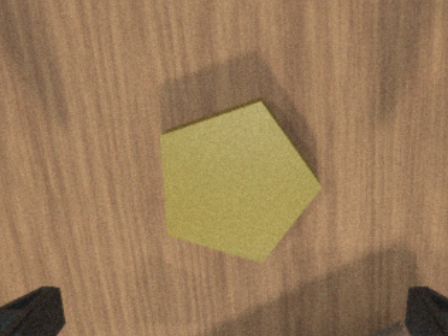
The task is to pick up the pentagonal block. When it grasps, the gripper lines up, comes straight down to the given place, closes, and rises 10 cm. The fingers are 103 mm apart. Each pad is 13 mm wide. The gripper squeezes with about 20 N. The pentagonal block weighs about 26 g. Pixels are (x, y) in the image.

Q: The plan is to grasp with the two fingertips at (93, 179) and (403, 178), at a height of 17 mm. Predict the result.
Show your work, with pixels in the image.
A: Way in: clear.
Between the pads: nothing. They close 3 mm short of it.
Answer: The fingers miss it, and close on air.
